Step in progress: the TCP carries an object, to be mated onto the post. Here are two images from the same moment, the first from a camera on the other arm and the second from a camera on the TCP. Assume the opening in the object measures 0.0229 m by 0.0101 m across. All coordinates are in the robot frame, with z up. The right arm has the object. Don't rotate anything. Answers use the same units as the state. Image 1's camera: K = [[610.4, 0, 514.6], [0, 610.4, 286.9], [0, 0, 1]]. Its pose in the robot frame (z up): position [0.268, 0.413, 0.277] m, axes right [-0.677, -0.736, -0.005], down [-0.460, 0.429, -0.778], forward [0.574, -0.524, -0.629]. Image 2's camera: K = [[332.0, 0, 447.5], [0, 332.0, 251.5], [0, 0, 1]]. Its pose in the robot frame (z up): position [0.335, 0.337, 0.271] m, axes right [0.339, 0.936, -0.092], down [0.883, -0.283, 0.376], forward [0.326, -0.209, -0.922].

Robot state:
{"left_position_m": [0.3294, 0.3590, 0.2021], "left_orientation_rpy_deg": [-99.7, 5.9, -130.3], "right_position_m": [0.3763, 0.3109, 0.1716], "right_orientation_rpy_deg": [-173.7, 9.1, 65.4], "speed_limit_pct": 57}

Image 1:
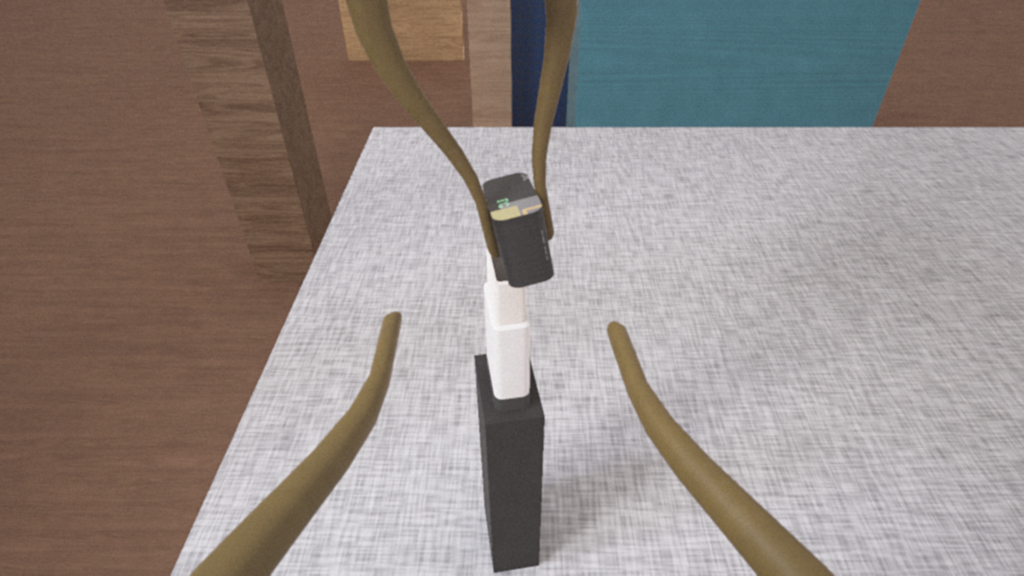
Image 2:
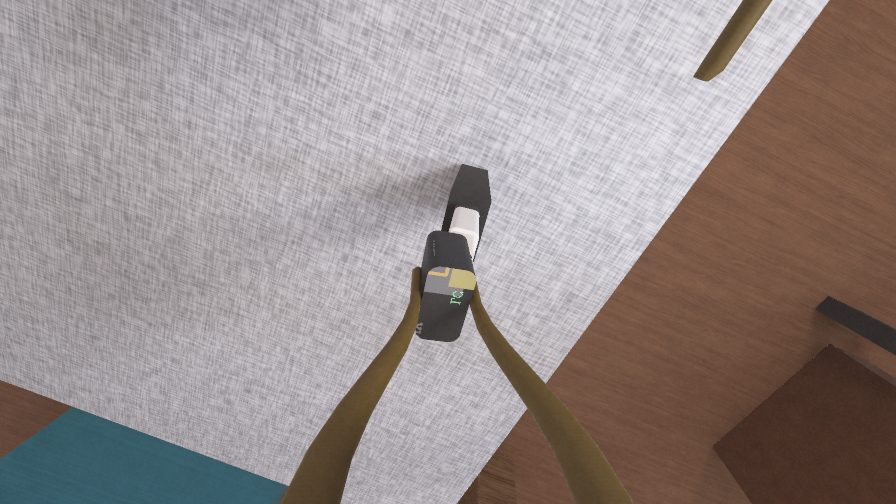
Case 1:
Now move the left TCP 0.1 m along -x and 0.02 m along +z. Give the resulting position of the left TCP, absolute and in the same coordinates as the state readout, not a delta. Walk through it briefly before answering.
Now at [0.3294, 0.3590, 0.2021]
Move by [-0.1000, 0.0000, 0.0200]
x: 0.3294 - 0.1000 = 0.2294
y: 0.3590 + 0.0000 = 0.3590
z: 0.2021 + 0.0200 = 0.2221
=> [0.2294, 0.3590, 0.2221]
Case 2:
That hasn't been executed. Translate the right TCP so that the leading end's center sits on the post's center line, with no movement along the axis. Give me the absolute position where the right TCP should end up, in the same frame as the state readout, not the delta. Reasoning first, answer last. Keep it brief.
Now at [0.3763, 0.3109, 0.1716]
Move by [0.0063, 0.0025, 0.0000]
x: 0.3763 + 0.0063 = 0.3826
y: 0.3109 + 0.0025 = 0.3134
z: 0.1716 + 0.0000 = 0.1716
=> [0.3826, 0.3134, 0.1716]
